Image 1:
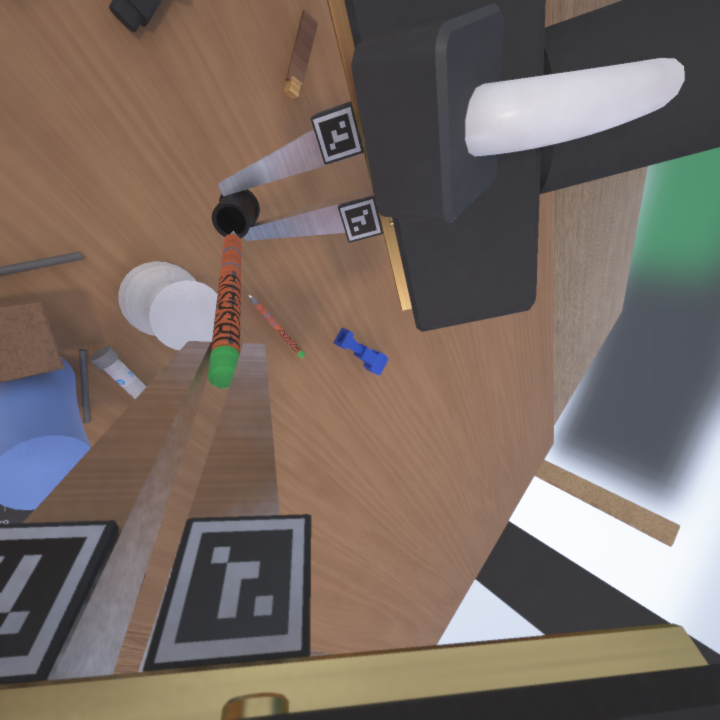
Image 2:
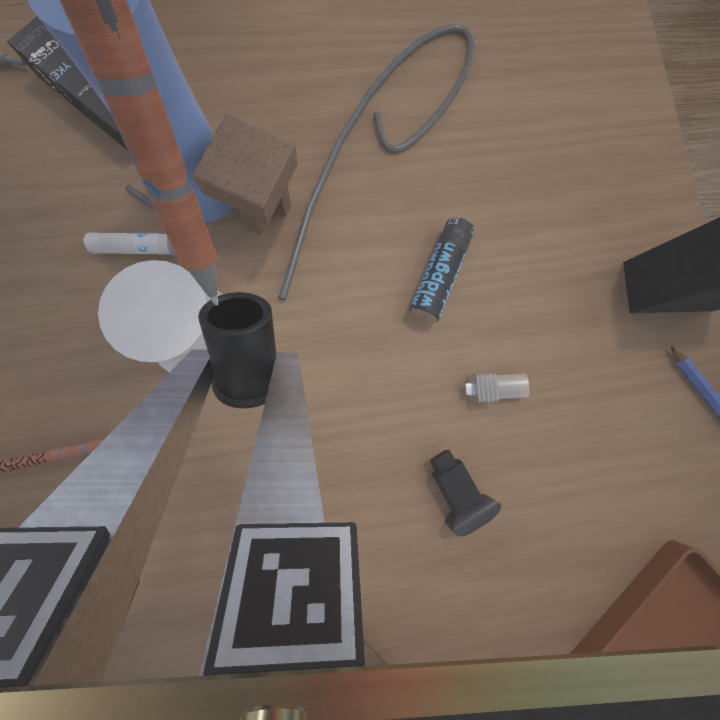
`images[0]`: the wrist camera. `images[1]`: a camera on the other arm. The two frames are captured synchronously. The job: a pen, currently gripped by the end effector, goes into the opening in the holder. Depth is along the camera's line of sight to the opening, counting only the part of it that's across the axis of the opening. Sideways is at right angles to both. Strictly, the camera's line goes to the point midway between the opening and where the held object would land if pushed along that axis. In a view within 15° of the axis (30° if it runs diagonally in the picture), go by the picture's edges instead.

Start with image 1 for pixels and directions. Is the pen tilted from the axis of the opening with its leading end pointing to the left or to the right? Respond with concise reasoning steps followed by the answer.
Leading end at [233, 232]
50 mm back along its center line: [230, 284]
If it were straight, that would be at [206, 281]
The difference has a component of 21.6 px to the right
At about 3.29 px/mm, that's 21.6 / 3.29 = 6.6 mm
Its back end leans asin(6.6 / 50) = 8° that way, so its leading end points to the left
Final answer: left

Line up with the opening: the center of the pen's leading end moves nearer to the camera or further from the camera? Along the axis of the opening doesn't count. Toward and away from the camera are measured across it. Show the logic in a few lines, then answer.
Image 1: leading end at [233, 232], opening at [230, 221]
Image 2: leading end at [216, 304], opening at [235, 311]
Let g be the gap along the axis, d the offset away from image 1's camera, and s the offset to the right in image 1
s ≈ 3.0 mm
In image 1 it looks 3.1 mm out along the axis: 0.36 g + 0.93 d - 0.02 s = 3.1
In image 2 it looks 2.1 mm out along the axis: 0.81 g + 0.56 d - 0.18 s = 2.1
Solving: g = 1.2 mm, d = 2.9 mm
Final answer: nearer
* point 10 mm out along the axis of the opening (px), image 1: [226, 229]
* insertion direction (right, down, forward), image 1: [-0.10, -0.61, 0.79]
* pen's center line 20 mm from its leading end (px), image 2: [183, 223]
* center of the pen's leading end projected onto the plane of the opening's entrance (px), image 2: [217, 308]
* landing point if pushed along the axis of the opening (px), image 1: [234, 231]
